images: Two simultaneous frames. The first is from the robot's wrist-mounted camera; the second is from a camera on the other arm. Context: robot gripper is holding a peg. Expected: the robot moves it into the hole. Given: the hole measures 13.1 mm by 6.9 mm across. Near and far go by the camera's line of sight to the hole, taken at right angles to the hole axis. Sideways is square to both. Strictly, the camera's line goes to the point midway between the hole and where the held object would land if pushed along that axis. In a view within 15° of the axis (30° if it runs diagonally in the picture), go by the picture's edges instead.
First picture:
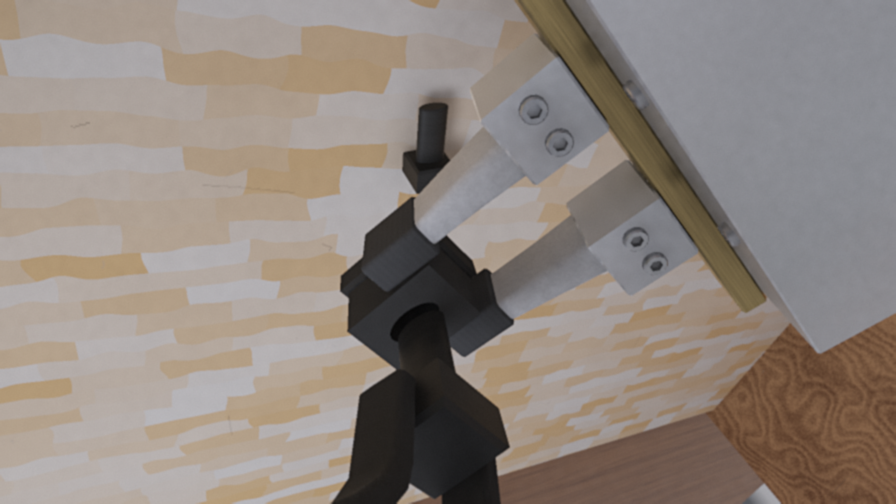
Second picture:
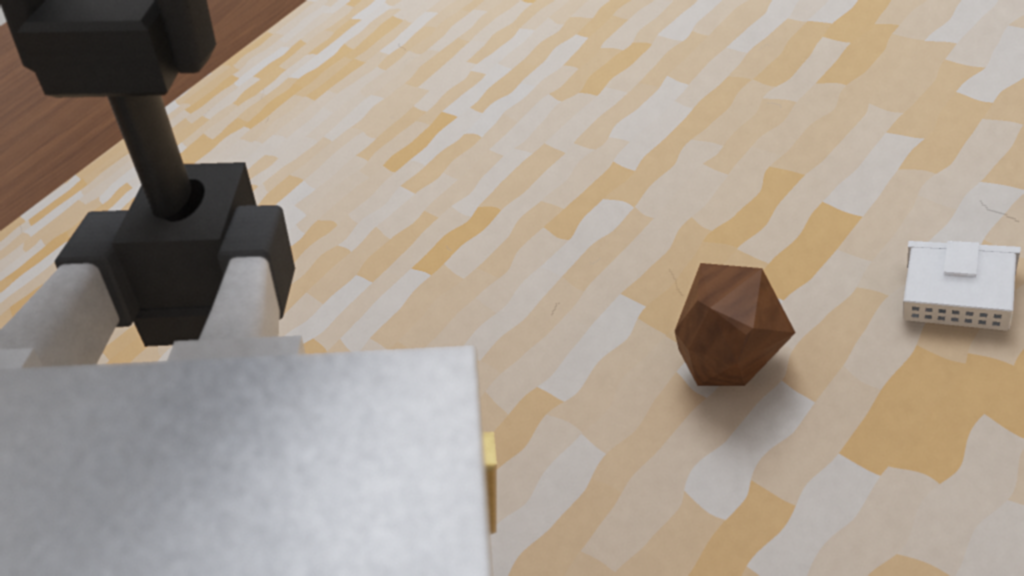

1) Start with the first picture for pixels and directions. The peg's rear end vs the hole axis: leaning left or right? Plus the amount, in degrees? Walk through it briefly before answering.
Tip at (420,327)
30 mm back along its center line: (435,430)
If it were straight, that would be at (436,430)
The difference has a component of 0.2 px left
At about 5.78 px/mm, that's 0.2 / 5.78 = 0.0 mm
Its rear end leans asin(0.0 / 30) = 0° that way
Final answer: 0 degrees

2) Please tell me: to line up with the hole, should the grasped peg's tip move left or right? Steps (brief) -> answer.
Tip at (420,327), hole at (414,322)
Gap along the axis ≈ 0.2 mm
Pushed straight in, it lands at (420,327)
Its miss has a component of 5.3 px right
Scale that way ≈ 4.59 px/mm
Offset = 5.3 / 4.59 = 1.2 mm
Final answer: Left

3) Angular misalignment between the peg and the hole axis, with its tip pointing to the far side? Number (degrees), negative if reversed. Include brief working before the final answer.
If it were straight, the peg would be seen about 37° from end-on
It's seen about 37° from end-on
Its rear end leans 37 - 37 = 0°
Final answer: 0

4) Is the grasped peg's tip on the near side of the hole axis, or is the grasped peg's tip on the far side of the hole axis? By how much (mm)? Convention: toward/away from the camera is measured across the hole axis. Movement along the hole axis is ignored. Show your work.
The first picture: tip at (420,327), hole at (414,322)
The second picture: tip at (172,199), hole at (183,199)
Let g be the gap along the axis, d the offset away from the first picture's camera, and s the offset to the right in the first picture
s ≈ 1.2 mm
In the first picture it looks 1.2 mm out along the axis: 0.59 g + 0.81 d - 0.01 s = 1.2
In the second picture it looks 0.5 mm out along the axis: 0.84 g + 0.46 d - 0.28 s = 0.5
Solving: g = 0.3 mm, d = 1.3 mm
Final answer: 1.3 mm to the far side
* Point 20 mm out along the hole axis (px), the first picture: (423,385)
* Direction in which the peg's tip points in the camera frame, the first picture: [-0.13, -0.49, 0.86]
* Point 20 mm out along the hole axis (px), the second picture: (147,97)
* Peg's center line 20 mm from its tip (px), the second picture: (135,96)
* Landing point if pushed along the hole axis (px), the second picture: (172,200)

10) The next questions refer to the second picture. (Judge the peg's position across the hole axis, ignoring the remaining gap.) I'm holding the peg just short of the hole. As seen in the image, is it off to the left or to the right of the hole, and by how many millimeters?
To the left, 1.7 mm

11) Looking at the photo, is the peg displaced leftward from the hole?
Yes
